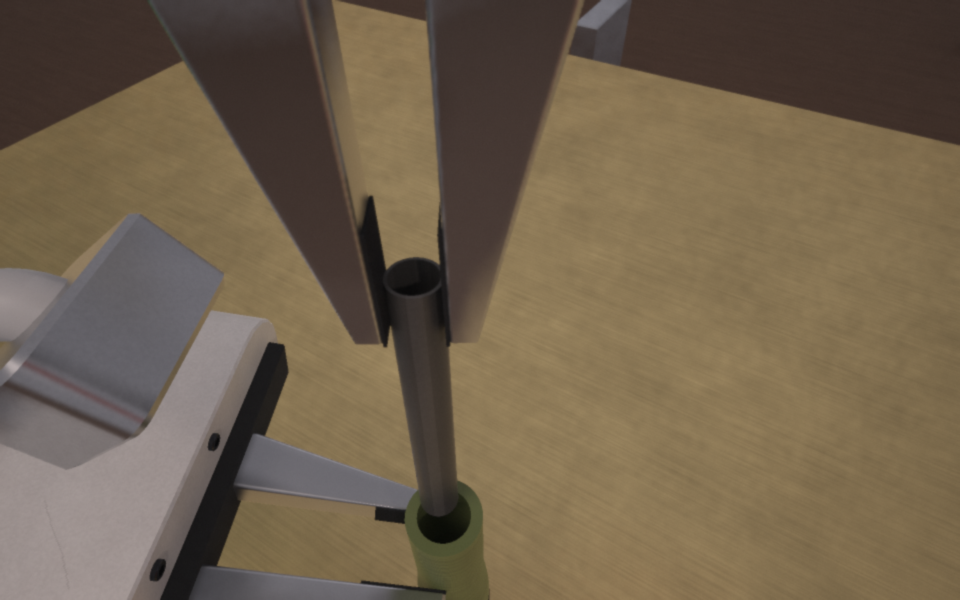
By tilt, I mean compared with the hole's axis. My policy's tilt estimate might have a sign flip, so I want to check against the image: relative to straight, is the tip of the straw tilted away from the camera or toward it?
The tip is tilted toward the camera.
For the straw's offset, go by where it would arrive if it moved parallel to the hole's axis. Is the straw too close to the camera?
No.
